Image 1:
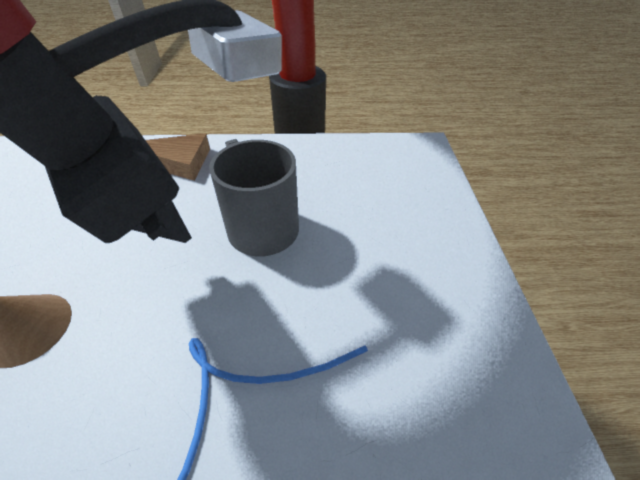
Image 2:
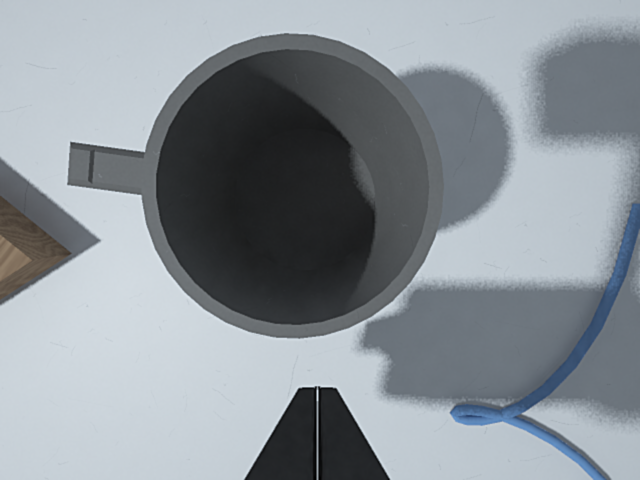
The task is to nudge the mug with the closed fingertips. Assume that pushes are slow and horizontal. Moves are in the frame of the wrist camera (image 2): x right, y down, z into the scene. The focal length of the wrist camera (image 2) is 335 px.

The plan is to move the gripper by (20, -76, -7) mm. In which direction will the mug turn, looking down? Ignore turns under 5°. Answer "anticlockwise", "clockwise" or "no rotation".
anticlockwise
